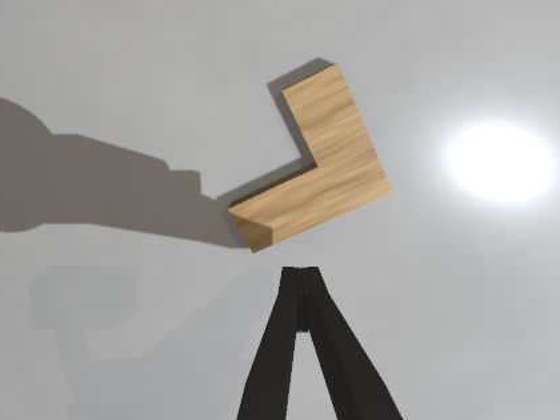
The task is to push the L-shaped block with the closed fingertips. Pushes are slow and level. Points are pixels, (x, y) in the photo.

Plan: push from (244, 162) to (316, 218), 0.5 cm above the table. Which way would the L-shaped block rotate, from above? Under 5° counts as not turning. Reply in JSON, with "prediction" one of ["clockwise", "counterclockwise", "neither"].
{"prediction": "counterclockwise"}
